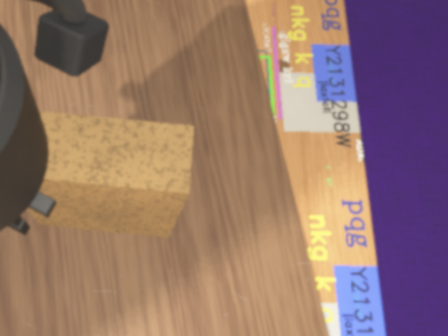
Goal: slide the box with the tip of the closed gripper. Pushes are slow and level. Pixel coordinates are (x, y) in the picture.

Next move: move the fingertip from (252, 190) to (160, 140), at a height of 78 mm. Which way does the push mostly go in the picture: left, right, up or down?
left

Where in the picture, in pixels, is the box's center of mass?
(103, 182)

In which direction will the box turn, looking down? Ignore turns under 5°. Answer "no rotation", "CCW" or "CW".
CCW
